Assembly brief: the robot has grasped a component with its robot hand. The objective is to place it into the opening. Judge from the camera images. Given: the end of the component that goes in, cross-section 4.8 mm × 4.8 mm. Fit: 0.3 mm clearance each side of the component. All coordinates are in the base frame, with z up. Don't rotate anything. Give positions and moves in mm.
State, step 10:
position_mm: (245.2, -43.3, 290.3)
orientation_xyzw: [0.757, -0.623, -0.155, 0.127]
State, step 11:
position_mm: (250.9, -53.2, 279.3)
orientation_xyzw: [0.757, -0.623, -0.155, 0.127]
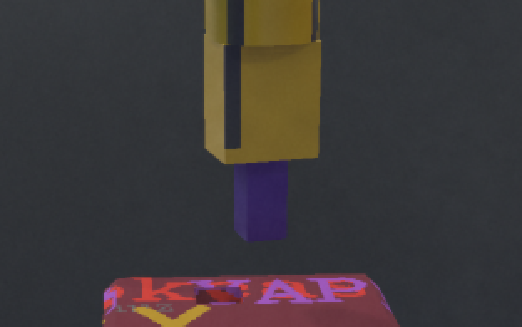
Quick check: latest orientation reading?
[0.757, -0.623, -0.155, 0.127]
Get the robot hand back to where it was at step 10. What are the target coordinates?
(245.2, -43.3, 290.3)
